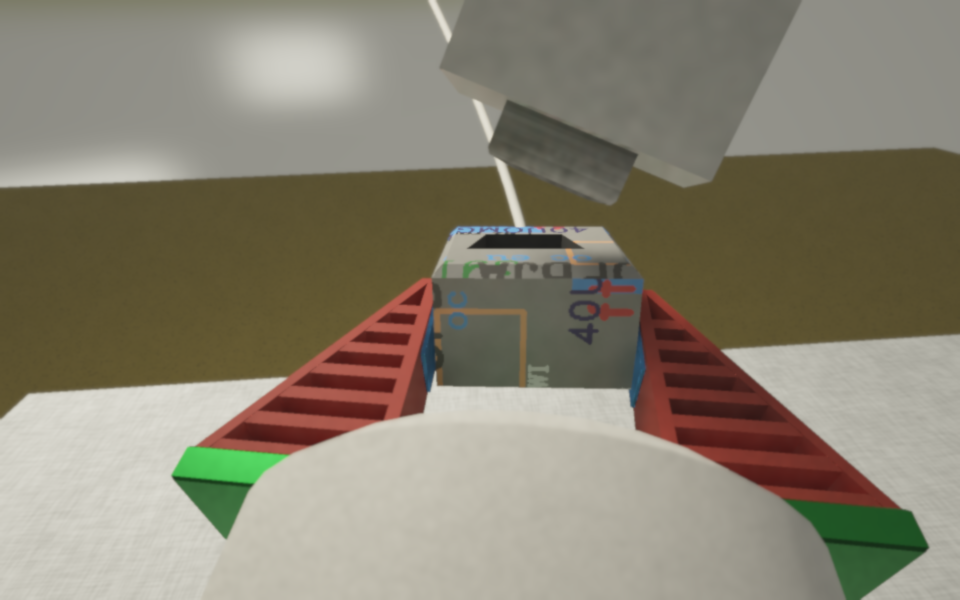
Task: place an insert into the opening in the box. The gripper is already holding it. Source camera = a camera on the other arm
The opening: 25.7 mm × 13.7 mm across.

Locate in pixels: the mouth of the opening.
(524, 241)

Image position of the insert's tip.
(549, 181)

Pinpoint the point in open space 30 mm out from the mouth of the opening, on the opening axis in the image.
(527, 100)

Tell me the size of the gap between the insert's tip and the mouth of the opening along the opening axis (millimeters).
15.2

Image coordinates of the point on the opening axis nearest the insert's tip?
(525, 173)

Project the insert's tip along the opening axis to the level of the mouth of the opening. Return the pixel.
(546, 257)

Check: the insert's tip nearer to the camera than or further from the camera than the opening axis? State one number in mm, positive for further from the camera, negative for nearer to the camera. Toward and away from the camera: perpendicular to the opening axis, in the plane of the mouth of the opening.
-13.2

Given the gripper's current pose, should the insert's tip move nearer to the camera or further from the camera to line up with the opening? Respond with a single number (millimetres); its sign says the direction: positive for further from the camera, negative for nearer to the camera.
13.2

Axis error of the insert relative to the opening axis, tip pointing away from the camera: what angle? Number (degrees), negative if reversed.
-11

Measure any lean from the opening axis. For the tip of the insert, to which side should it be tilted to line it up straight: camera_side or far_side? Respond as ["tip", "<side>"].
["tip", "far_side"]

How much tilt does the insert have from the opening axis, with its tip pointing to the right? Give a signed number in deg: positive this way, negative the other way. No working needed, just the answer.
-22

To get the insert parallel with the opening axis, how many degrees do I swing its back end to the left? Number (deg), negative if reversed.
22

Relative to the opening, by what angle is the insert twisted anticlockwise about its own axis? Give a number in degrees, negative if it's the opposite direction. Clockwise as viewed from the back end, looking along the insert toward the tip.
-7
